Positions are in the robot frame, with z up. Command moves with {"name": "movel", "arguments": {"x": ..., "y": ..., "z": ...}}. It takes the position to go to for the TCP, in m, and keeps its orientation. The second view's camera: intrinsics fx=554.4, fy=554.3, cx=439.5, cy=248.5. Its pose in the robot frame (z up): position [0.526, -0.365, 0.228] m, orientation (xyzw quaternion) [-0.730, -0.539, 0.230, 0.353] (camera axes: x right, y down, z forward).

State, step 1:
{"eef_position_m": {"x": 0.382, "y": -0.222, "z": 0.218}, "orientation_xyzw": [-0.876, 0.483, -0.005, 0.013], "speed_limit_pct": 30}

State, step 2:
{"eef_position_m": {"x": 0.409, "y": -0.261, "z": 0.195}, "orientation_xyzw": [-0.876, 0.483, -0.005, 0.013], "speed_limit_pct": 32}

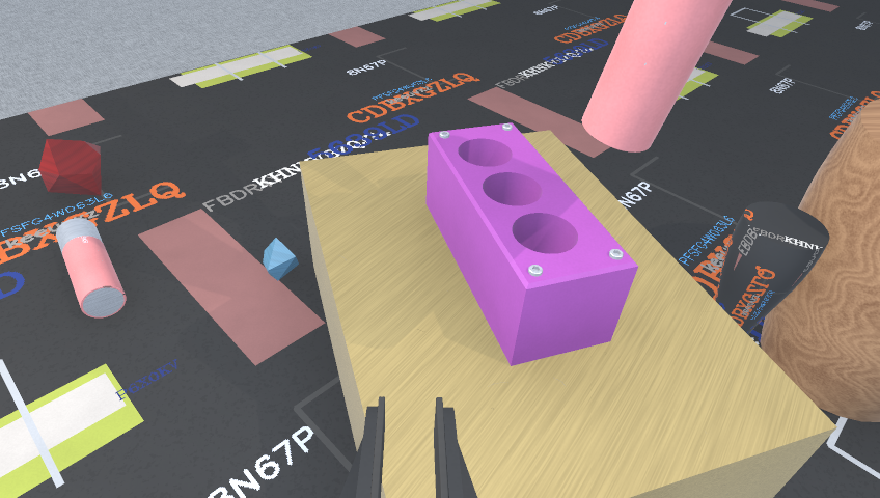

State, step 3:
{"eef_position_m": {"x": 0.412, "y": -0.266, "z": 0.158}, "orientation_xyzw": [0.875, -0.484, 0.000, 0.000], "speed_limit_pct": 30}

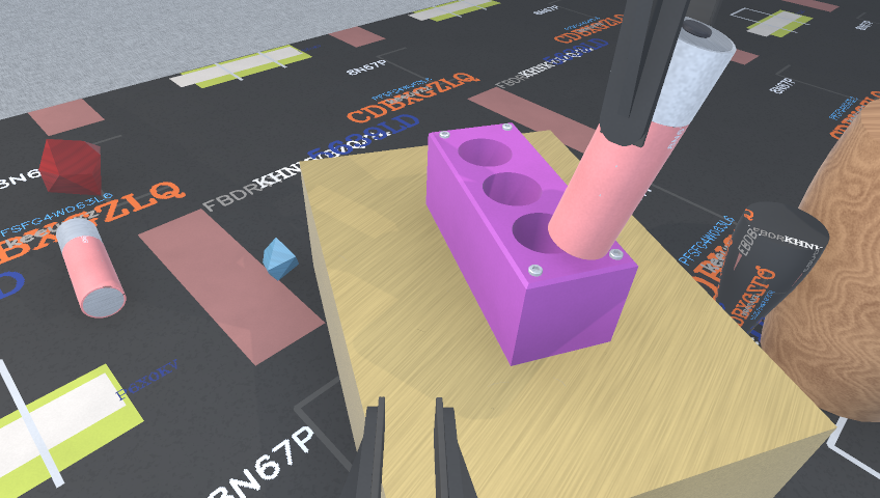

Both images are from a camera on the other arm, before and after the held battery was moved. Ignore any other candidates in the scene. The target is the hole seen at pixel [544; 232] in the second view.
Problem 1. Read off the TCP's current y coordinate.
-0.266
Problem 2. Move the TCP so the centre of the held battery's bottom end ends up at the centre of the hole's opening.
{"name": "movel", "arguments": {"x": 0.402, "y": -0.272, "z": 0.154}}
